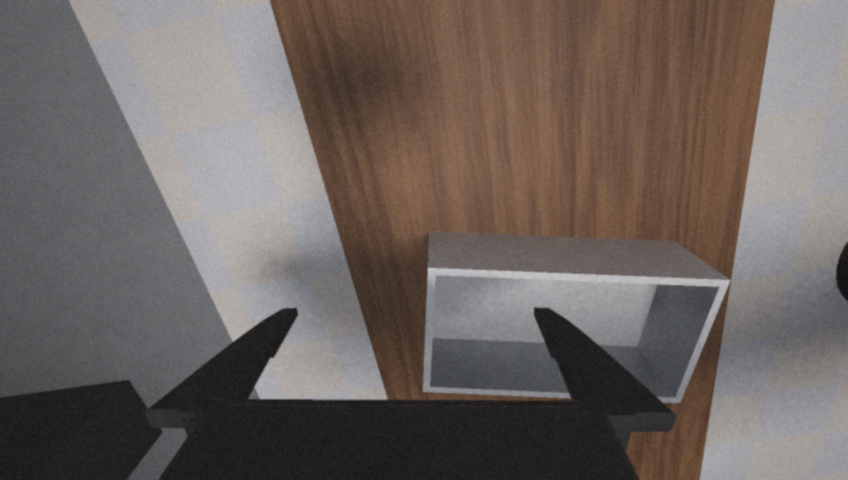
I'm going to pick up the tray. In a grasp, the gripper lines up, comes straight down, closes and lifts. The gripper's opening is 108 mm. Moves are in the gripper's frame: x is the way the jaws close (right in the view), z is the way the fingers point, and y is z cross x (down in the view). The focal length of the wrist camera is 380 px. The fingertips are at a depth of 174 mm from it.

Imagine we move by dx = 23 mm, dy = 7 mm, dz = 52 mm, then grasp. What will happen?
It's held firmly, and lifts cleanly.
